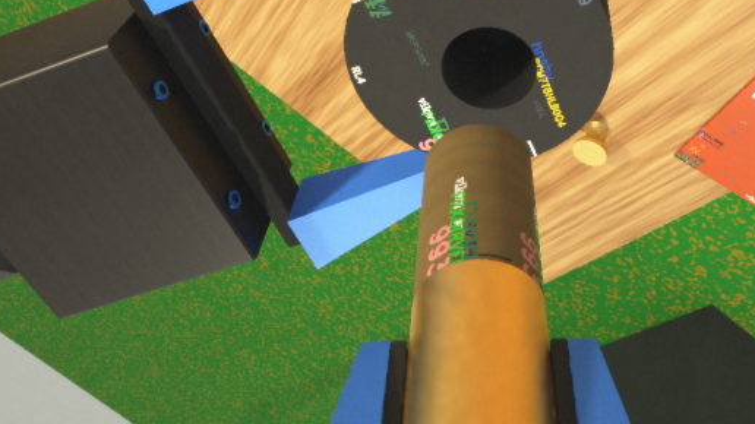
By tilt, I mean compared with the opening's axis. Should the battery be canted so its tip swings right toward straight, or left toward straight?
Right
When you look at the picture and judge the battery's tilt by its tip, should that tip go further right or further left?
The tip should go further right.
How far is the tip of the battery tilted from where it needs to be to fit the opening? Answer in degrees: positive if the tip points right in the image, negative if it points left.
-4.6°
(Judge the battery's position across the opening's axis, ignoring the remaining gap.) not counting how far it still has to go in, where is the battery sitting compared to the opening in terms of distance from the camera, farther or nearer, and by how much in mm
farther, 5.1 mm
